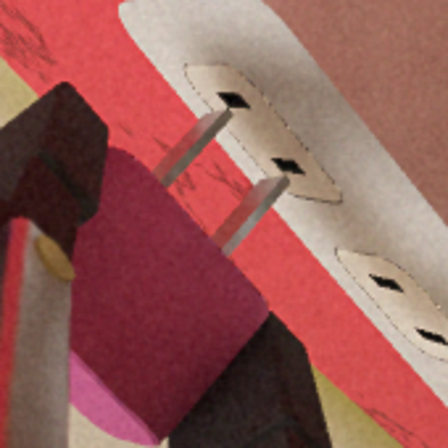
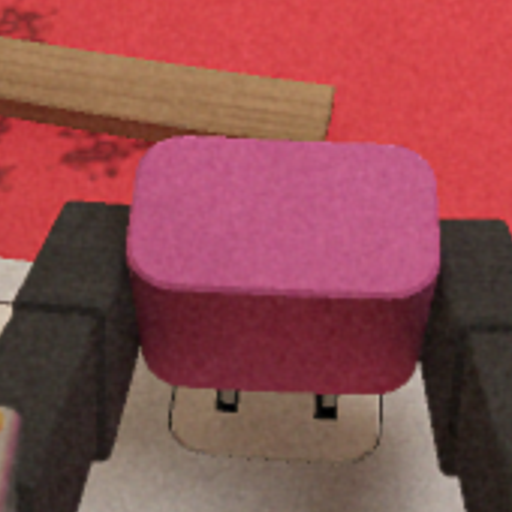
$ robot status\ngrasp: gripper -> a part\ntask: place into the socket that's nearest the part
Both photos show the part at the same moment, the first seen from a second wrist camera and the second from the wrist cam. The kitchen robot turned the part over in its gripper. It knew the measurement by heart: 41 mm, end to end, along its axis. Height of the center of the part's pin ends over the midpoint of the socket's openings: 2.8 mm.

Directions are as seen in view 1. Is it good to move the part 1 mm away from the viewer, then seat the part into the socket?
Not yet. Swing the part's tail end 3 degrees to the left and 10 degrees away from the viewer, pivoting on its leading end. Twist it 2 degrees clockwise, as seen from its tail end. Then make that move, and slide it straight in.
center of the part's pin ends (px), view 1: (248, 146)
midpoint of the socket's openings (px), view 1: (260, 133)
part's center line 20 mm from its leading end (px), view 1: (158, 247)
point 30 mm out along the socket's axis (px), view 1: (108, 282)
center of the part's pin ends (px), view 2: (279, 384)
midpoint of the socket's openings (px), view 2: (277, 392)
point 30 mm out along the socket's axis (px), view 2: (283, 240)
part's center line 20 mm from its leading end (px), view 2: (281, 311)
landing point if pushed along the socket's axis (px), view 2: (278, 397)
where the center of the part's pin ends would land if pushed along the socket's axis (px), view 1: (262, 133)
